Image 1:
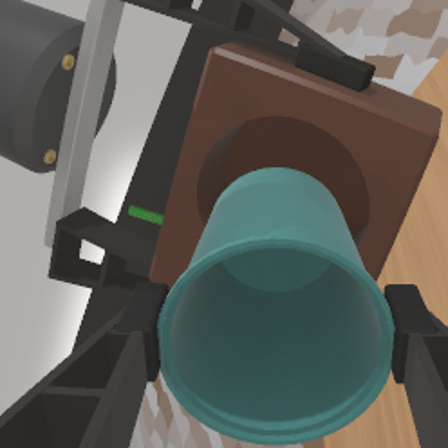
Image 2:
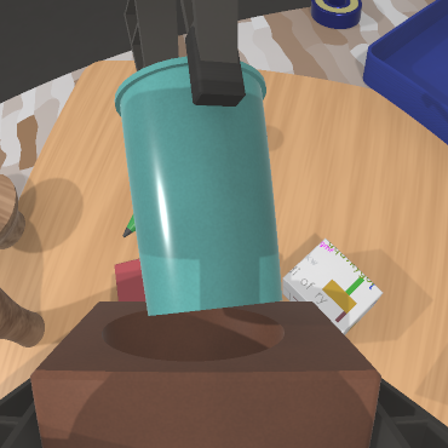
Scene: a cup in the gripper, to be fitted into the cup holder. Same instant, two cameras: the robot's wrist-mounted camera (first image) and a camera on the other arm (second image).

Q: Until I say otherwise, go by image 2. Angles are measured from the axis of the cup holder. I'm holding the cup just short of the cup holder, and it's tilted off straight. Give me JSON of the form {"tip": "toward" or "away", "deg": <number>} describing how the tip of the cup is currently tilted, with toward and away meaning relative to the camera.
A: {"tip": "toward", "deg": 14}
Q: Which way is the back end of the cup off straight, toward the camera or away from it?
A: Away from the camera, by 14°.
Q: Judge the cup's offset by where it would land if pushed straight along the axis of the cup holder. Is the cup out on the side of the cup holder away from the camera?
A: Yes
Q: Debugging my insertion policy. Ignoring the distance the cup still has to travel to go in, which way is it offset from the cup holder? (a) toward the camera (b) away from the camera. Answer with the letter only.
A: b
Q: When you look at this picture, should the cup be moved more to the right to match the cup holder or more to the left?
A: left
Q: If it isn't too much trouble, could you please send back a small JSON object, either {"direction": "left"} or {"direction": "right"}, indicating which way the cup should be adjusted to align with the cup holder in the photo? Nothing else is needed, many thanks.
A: {"direction": "left"}
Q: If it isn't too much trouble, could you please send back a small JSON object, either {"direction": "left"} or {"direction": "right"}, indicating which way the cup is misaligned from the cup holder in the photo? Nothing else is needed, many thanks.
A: {"direction": "right"}
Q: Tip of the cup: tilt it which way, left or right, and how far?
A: 6° to the left
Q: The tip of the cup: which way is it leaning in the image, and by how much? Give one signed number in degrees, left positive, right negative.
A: -6°
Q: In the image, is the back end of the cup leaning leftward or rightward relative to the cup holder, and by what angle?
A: Leftward, 6°
